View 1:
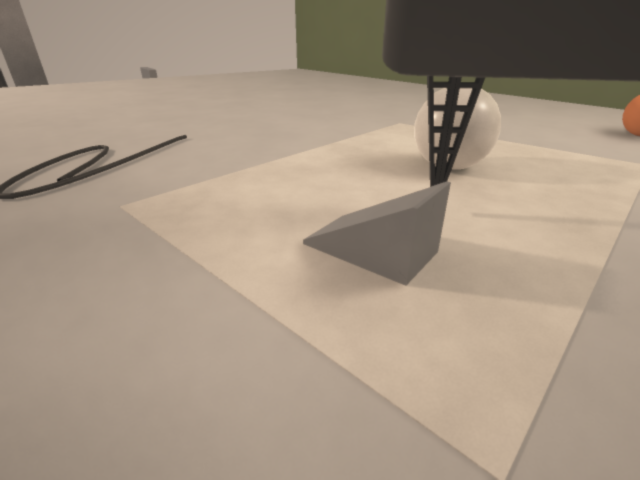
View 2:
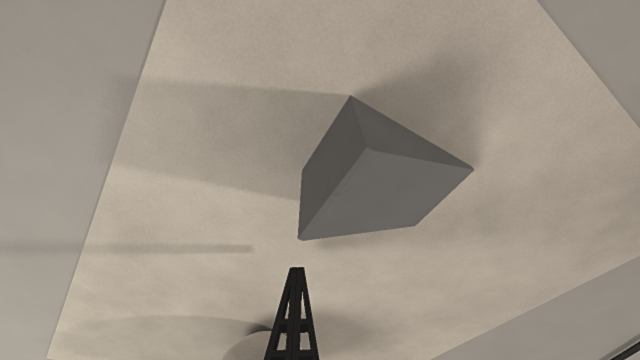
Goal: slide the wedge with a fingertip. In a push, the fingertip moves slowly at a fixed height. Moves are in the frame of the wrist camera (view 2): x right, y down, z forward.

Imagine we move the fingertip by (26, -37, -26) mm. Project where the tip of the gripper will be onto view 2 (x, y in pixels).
(355, 201)

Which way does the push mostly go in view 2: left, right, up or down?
up

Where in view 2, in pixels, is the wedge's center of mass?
(375, 177)

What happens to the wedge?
It slides along with almost no turn.
